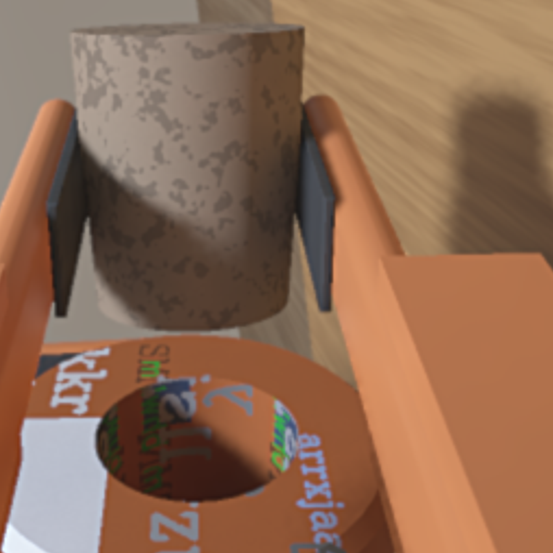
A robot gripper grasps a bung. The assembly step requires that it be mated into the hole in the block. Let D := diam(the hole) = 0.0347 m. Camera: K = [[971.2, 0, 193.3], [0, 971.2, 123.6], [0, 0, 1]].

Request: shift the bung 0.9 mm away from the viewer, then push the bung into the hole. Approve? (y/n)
No. Swing the bung's tail end 9° toward the viewer, pivoting on its leading end. Then make that move, and slide it straight in.
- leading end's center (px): (193, 298)
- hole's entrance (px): (196, 433)
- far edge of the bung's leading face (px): (192, 269)
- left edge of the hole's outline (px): (94, 435)
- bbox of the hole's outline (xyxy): [94, 377, 298, 502]
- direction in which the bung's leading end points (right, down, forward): [0.02, 0.99, 0.15]
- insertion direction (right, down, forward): [0.02, 0.95, 0.31]
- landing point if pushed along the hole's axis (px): (195, 437)
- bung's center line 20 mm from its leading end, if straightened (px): (191, 181)
